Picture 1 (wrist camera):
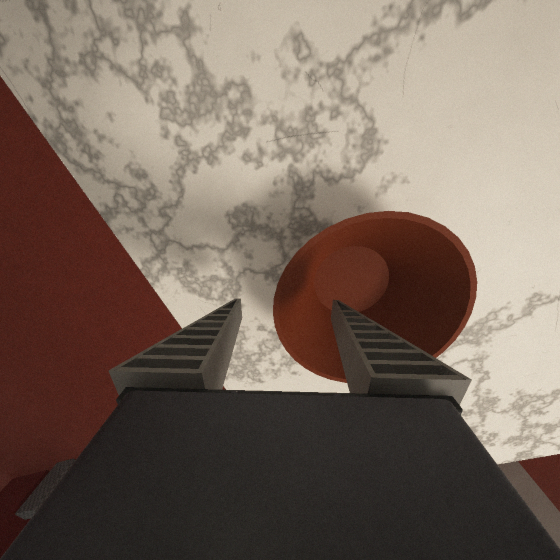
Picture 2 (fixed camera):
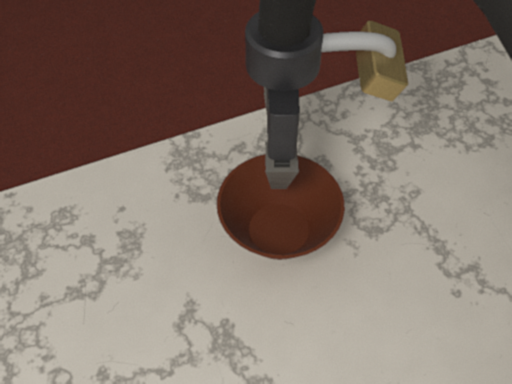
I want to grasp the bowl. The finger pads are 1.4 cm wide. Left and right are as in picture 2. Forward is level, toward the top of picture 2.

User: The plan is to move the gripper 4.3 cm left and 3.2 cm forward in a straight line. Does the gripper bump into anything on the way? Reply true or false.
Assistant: true
